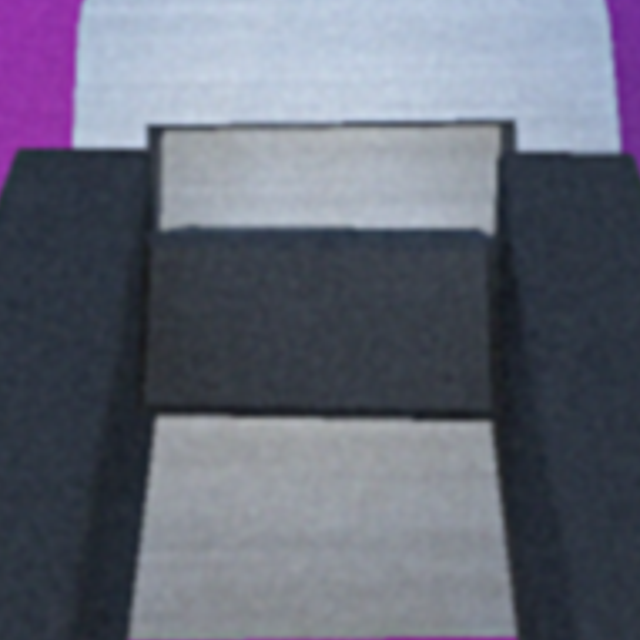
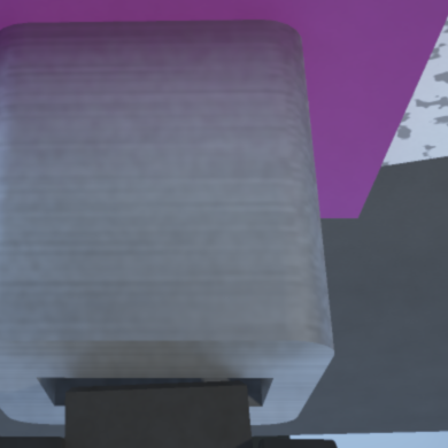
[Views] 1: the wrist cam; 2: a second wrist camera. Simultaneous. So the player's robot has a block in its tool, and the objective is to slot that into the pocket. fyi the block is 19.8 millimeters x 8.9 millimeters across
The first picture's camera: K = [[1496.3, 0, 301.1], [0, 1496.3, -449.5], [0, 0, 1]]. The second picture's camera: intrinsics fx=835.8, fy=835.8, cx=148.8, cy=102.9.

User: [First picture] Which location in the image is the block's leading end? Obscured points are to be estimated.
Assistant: (333, 299)
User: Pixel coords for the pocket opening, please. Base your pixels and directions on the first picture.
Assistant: (333, 240)
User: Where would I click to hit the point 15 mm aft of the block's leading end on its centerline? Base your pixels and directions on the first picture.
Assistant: (322, 317)
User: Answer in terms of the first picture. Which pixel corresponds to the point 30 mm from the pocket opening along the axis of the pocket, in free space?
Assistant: (336, 259)
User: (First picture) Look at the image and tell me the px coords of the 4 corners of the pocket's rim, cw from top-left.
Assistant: (146, 124), (516, 118), (532, 364), (140, 369)
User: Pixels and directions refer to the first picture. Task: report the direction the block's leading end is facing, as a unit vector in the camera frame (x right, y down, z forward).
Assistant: [0.06, 0.39, 0.92]
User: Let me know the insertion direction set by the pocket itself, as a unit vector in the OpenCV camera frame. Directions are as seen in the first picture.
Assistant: [0.02, 0.39, 0.92]
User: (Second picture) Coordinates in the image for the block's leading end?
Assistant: (156, 391)
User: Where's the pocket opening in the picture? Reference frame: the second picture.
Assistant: (156, 393)
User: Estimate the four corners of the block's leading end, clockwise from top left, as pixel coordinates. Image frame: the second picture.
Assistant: (72, 387), (239, 380), (234, 395), (78, 401)
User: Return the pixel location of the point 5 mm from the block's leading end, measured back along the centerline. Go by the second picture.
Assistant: (158, 438)
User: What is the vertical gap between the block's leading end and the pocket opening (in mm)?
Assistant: 0.6
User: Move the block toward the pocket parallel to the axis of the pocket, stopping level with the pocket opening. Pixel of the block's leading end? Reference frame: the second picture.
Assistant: (156, 386)
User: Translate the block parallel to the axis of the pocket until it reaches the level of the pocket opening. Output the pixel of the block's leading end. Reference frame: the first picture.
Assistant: (333, 298)
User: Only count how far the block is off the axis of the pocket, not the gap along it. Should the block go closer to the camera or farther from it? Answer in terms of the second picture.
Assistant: Farther
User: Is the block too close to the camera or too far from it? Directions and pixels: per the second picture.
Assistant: Too close
